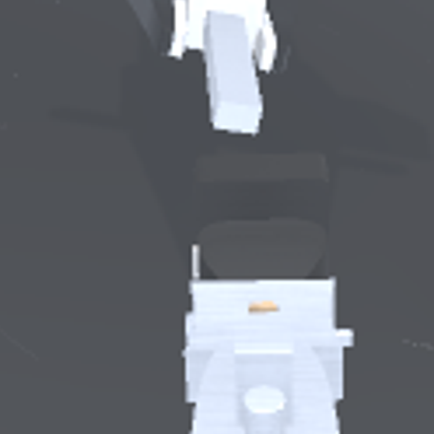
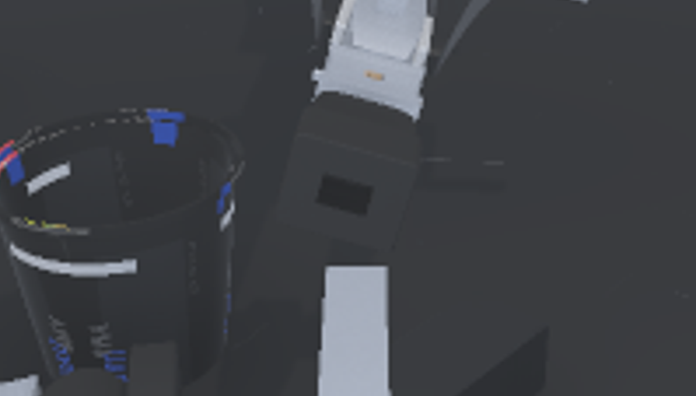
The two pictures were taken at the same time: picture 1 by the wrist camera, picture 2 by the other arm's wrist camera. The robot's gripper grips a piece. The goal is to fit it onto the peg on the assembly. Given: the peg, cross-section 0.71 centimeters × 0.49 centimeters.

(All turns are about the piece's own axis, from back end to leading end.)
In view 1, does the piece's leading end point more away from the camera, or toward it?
away
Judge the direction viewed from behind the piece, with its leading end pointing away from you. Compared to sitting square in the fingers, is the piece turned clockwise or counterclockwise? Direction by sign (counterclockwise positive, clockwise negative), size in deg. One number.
0
